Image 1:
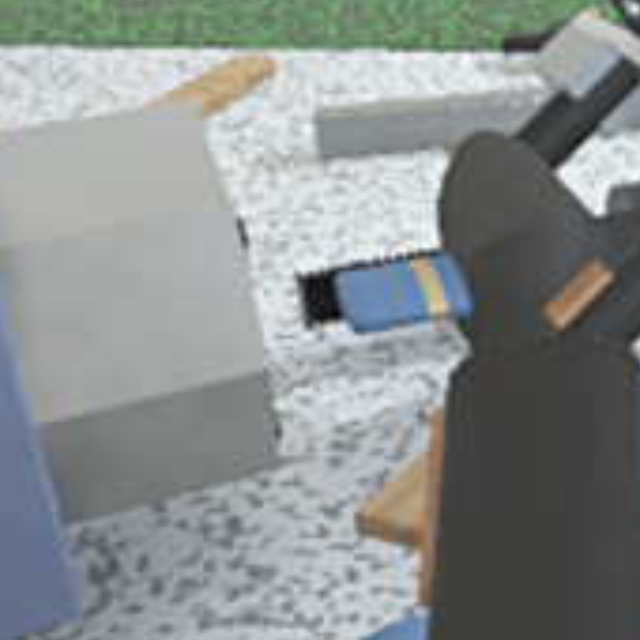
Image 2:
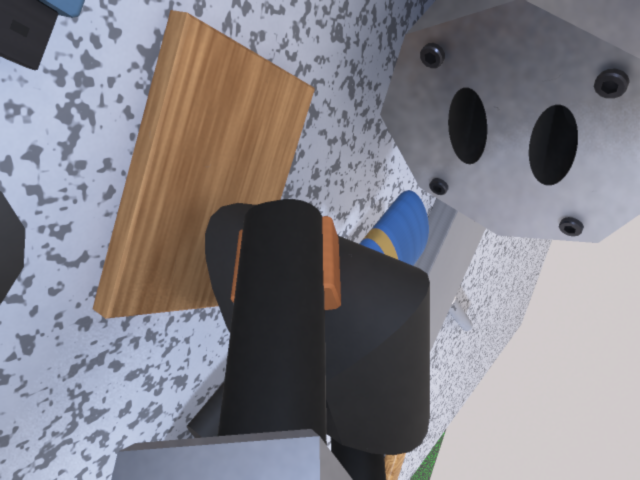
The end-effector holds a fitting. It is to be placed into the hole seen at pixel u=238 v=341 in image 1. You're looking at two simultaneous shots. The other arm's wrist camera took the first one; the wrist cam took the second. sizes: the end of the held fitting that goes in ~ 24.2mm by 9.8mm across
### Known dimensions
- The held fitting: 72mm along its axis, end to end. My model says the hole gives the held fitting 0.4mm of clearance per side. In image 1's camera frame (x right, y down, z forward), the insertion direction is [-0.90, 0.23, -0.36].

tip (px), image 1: [345, 304]
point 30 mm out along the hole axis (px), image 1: [389, 305]
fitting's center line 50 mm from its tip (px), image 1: [575, 262]
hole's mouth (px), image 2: [467, 128]
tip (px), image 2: [412, 223]
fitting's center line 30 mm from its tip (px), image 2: [349, 306]
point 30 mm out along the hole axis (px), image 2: [410, 210]
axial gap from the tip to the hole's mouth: 24 mm
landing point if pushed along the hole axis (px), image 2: [453, 162]
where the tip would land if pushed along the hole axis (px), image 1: [227, 331]

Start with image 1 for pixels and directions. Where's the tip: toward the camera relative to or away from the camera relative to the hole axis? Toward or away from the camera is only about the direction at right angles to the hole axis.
away

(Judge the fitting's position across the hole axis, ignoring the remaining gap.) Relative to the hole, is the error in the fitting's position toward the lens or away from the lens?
Away from the lens

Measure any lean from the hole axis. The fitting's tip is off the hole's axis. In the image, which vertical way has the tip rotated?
Up

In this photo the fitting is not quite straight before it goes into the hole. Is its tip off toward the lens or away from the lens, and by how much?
Away from the lens, 5°

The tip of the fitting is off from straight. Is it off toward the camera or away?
away
